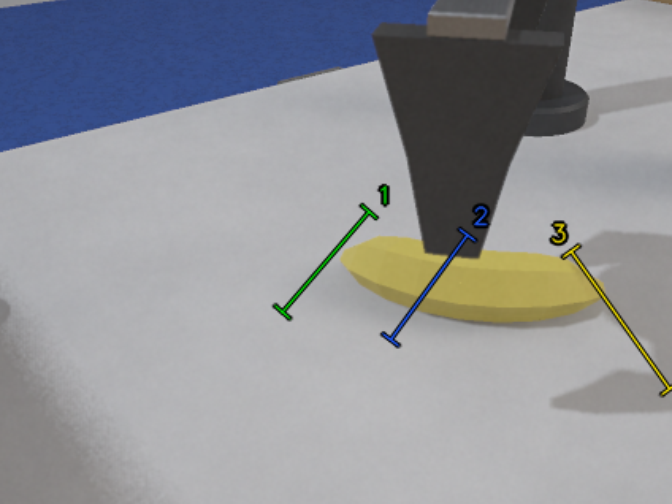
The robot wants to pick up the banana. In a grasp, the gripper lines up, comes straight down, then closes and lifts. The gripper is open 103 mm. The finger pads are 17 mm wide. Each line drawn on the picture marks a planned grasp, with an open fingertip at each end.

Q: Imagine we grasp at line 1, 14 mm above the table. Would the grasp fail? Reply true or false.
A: true
